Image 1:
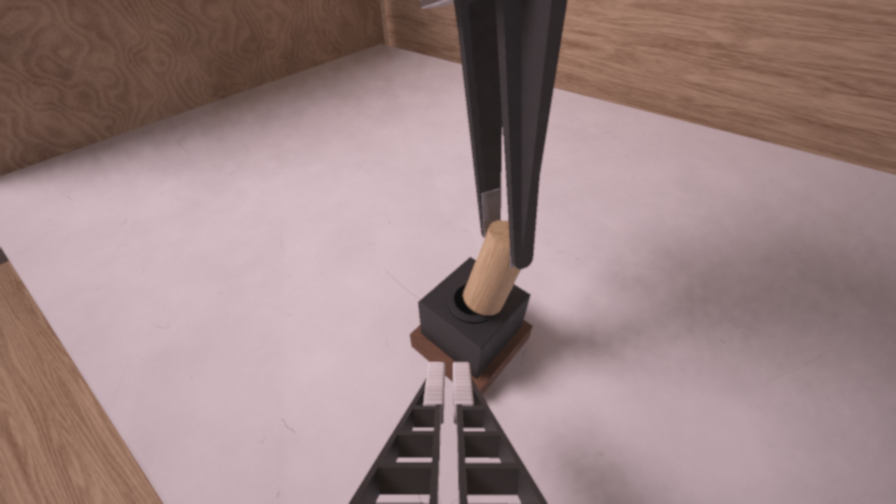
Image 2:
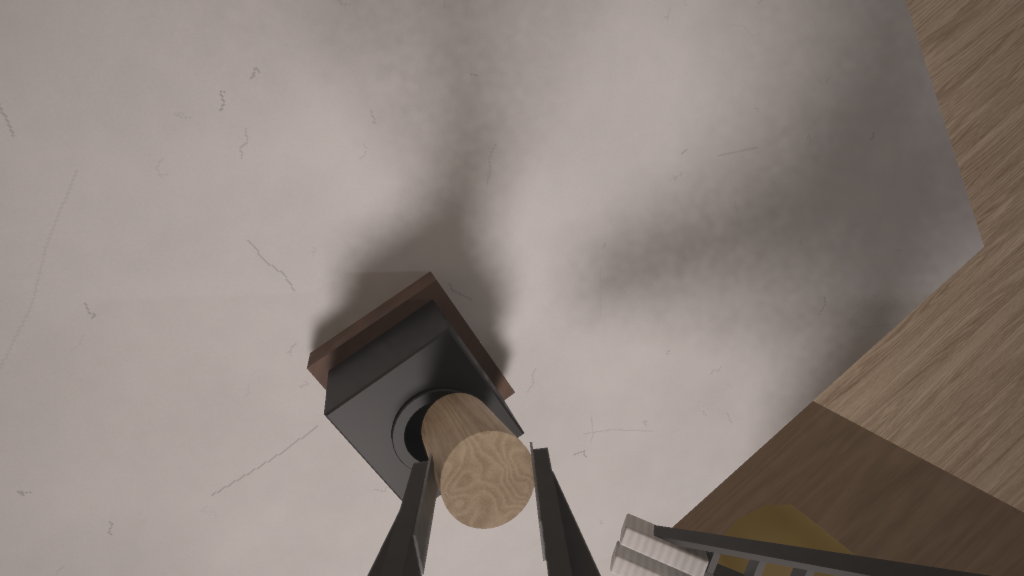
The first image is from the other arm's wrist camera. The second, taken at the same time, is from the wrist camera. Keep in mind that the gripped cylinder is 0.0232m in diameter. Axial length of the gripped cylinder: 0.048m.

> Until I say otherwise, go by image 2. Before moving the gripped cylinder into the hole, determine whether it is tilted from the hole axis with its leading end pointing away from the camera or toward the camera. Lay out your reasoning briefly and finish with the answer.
If it were straight, the gripped cylinder would be seen about 31° from end-on
It's seen about 17° from end-on
Its rear end leans 31 - 17 = 14° toward the camera, so its leading end points away from the camera
=> away
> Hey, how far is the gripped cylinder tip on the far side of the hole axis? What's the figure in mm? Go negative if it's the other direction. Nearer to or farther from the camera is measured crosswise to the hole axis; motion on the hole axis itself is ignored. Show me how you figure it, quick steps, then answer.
Image 2: leading end at (457, 428), hole at (439, 433)
Image 1: leading end at (483, 298), hole at (473, 298)
Let g be the gap along the axis, d the offset away from image 2's camera, and s the offset to the right in image 2
s ≈ 5.9 mm
In image 2 it looks 0.6 mm out along the axis: 0.51 g + 0.86 d - 0.03 s = 0.6
In image 1 it looks 0.5 mm out along the axis: 0.59 g - 0.51 d - 0.62 s = 0.5
Solving: g = 5.2 mm, d = -2.2 mm
=> -2.2
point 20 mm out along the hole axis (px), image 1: (475, 277)
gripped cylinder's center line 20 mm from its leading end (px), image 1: (494, 274)
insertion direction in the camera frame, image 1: [0.00, 0.69, 0.72]
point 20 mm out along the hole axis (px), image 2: (450, 466)
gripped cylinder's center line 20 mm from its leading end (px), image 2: (468, 446)
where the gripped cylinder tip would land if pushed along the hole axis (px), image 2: (454, 421)
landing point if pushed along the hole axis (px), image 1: (482, 304)
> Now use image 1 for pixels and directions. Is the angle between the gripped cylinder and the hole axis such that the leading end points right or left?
left
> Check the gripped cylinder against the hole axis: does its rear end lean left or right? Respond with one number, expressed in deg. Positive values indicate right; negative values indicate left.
12
